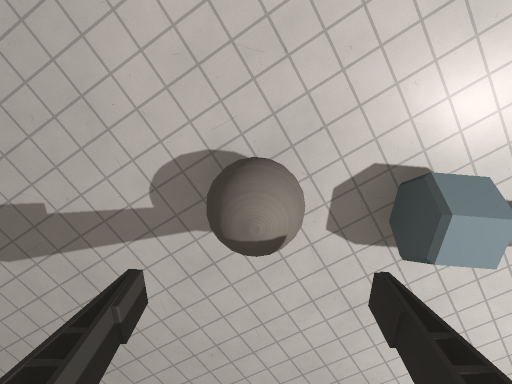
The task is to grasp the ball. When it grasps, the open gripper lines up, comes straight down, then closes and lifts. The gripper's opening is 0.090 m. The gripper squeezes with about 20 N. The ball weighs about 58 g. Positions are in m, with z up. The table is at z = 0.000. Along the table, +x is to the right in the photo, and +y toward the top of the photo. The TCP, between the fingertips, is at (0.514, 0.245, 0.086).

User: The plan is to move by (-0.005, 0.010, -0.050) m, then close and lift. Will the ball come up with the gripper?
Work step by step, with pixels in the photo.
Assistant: Open fingertips: (170, 212) and (329, 213)
Their height above the table: 0.035 m
Way in: clear.
The fingers overlap it by 0.022 m from their tips.
Width at the pads: 0.054 m
Once gripped, the pads press on it about 10° from head-on.
Weight: about 58 g
Center of mass: (255, 206), 0.001 m horizontally from the middle of where it's gripped
The pads can hold that.
Answer: Yes.
